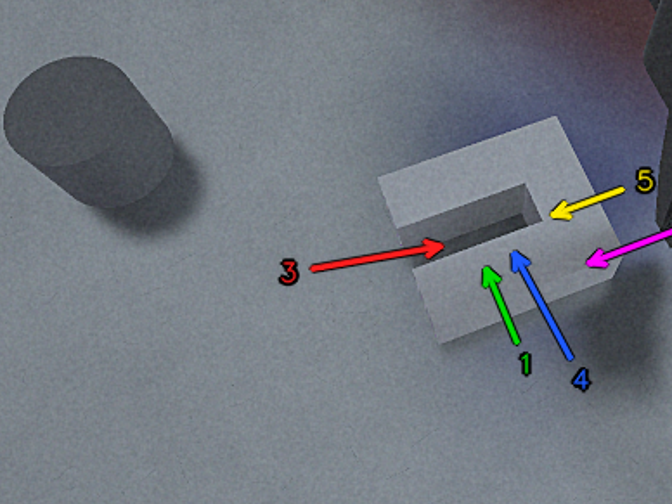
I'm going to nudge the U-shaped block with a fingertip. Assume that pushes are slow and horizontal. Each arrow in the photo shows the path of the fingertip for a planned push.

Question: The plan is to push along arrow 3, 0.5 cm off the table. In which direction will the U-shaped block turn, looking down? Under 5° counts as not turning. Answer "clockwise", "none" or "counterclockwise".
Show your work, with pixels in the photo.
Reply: The push goes from [312, 268] to [440, 246].
In the photo, it goes mostly right.
The center of mass is at [504, 226]. Projected to the push's height, it's at [503, 236].
The push's line passes through the center of mass.
Pushing right, through the center of mass, slides it with almost no turn.
Answer: none
